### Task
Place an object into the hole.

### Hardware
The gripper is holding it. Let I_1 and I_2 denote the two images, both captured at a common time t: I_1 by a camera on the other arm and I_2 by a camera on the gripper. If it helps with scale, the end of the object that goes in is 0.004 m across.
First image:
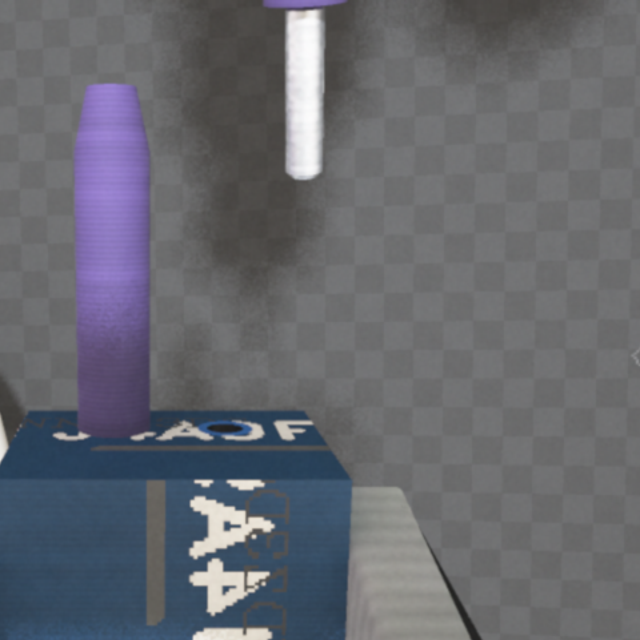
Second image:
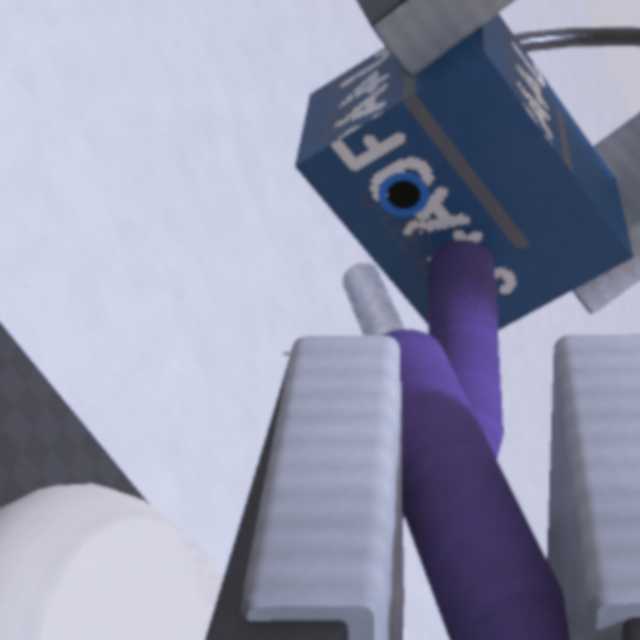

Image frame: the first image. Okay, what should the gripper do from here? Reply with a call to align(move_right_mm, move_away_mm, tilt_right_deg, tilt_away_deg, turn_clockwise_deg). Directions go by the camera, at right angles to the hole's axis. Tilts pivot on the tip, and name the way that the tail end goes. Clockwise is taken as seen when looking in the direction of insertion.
align(-8.3, 0.3, 2, 16, 0)
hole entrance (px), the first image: (225, 428)
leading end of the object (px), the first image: (304, 176)
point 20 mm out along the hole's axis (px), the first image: (227, 259)
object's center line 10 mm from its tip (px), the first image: (304, 83)
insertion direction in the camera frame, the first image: [0.00, 0.98, 0.18]
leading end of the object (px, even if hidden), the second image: (360, 276)
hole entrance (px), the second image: (403, 194)
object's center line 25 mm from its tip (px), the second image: (418, 412)
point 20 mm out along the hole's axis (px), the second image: (398, 285)
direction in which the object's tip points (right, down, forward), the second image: [-0.27, -0.37, 0.89]
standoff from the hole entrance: 29.4 mm
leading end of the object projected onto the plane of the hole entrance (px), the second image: (374, 141)
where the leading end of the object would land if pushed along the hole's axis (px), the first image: (296, 431)
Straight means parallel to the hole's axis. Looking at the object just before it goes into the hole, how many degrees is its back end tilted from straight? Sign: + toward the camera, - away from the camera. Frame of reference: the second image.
+7°
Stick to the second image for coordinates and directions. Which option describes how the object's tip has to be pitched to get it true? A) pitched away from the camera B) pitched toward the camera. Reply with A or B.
B
